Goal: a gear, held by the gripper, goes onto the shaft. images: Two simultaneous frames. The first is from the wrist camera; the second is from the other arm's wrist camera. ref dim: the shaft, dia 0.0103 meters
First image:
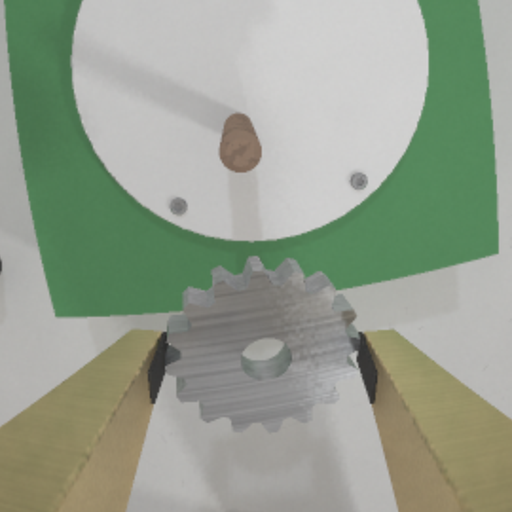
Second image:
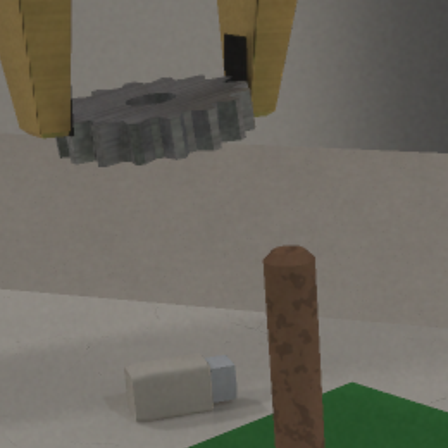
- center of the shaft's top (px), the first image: (240, 152)
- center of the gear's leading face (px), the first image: (260, 341)
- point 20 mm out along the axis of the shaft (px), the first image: (242, 167)
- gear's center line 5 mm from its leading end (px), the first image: (264, 352)
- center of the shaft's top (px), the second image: (288, 249)
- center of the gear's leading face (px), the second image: (157, 138)
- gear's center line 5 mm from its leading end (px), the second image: (153, 114)
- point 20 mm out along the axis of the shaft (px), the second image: (282, 148)
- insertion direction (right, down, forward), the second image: [0.04, 0.92, 0.40]
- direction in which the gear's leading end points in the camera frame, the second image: [0.11, 0.89, 0.44]
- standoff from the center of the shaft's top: 17.1 mm
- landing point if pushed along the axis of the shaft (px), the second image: (164, 217)
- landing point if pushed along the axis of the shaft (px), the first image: (257, 308)

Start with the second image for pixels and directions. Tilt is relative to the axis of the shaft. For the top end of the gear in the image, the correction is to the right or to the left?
right

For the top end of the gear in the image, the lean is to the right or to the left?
left

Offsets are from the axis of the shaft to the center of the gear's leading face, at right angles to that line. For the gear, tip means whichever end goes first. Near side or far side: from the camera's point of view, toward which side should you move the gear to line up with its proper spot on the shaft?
Near side

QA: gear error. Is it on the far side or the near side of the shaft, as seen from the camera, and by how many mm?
Far side, 32.1 mm

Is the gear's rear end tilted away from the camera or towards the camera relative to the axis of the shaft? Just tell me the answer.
towards
